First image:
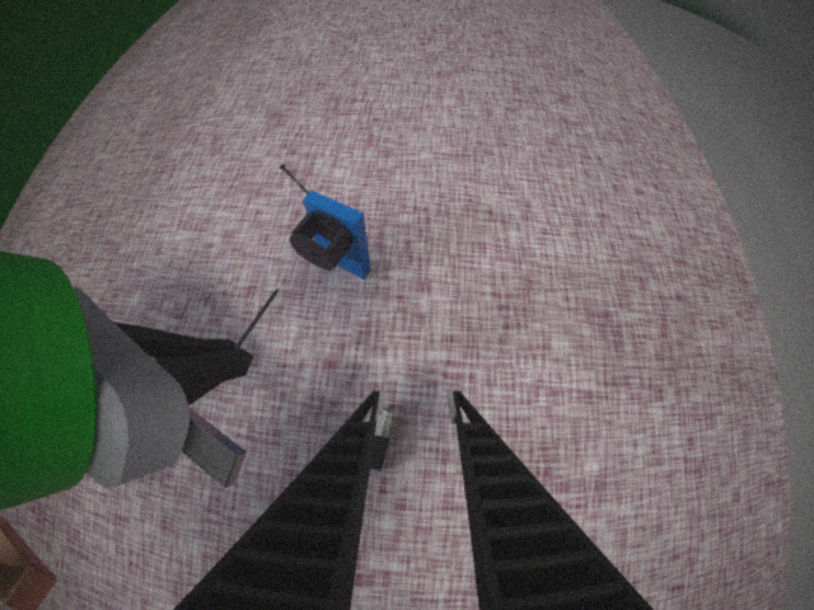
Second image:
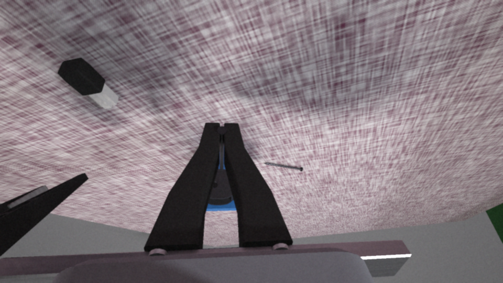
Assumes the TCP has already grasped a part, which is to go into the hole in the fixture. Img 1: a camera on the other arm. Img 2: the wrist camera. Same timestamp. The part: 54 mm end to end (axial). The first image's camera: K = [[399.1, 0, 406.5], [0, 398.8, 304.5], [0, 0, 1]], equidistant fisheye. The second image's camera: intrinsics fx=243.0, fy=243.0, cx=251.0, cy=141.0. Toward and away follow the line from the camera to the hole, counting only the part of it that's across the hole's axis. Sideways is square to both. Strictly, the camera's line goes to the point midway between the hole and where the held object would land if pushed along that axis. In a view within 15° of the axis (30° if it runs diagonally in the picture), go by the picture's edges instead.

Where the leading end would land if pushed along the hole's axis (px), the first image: (307, 251)
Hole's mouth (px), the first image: (315, 255)
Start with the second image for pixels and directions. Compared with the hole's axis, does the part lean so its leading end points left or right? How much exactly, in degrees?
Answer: Right, 0.5°
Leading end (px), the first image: (278, 288)
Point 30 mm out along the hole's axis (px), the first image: (283, 296)
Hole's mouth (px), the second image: (214, 184)
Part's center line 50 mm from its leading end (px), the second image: (221, 133)
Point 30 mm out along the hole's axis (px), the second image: (213, 170)
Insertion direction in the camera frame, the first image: [0.50, -0.78, 0.37]
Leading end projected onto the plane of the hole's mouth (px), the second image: (221, 184)
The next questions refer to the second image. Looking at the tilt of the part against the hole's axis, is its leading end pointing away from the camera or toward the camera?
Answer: Toward
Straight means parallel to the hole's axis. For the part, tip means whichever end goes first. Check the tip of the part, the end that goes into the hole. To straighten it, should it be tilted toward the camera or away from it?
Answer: Away from it
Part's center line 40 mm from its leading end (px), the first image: (236, 348)
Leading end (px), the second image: (221, 171)
